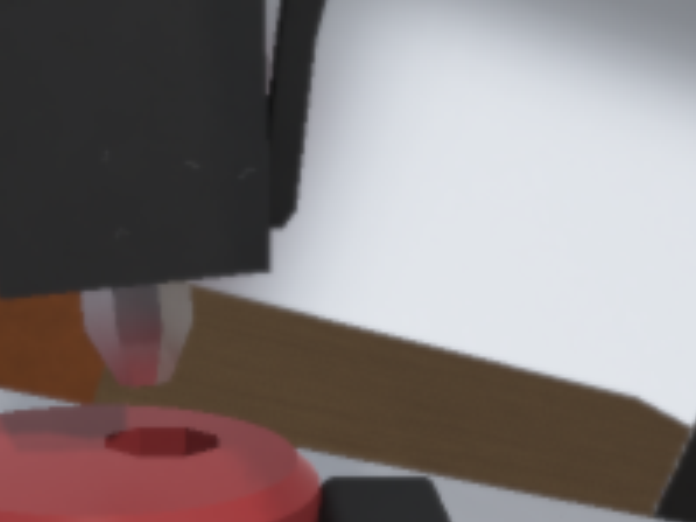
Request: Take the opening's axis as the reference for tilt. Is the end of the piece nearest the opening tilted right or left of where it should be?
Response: right

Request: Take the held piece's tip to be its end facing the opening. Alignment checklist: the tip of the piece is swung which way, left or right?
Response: right

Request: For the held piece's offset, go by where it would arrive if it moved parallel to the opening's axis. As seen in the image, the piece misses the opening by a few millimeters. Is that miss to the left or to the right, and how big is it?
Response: To the left, 1.8 mm

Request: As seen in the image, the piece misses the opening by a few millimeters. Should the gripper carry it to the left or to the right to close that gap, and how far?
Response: To the right, 1.8 mm

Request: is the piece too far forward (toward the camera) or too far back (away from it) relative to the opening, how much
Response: too far forward, 3.8 mm
